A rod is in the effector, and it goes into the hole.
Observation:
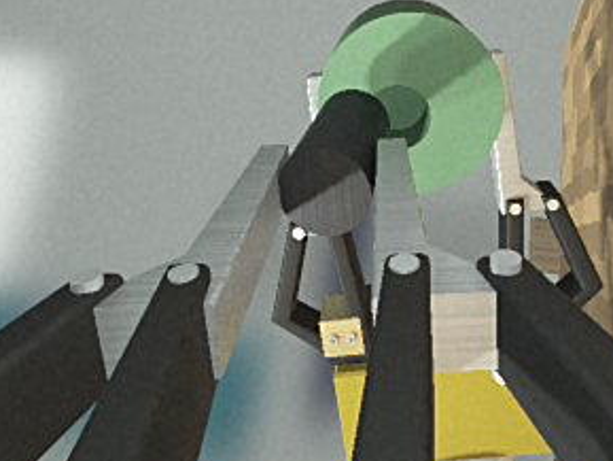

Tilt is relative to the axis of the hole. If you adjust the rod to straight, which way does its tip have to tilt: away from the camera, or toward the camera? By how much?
Away from the camera, 4 degrees
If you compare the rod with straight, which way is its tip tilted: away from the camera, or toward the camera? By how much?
Toward the camera, 4 degrees
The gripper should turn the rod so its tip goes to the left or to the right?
So the tip goes to the left.
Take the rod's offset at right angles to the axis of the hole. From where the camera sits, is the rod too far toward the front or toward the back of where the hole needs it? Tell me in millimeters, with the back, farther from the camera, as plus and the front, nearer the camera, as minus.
-2 mm
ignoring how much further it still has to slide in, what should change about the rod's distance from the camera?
make it farther
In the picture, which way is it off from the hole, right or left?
left
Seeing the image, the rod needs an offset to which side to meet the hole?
The right
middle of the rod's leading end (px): (354, 123)
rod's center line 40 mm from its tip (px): (328, 182)
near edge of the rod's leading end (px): (355, 89)
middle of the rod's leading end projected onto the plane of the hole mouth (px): (356, 109)
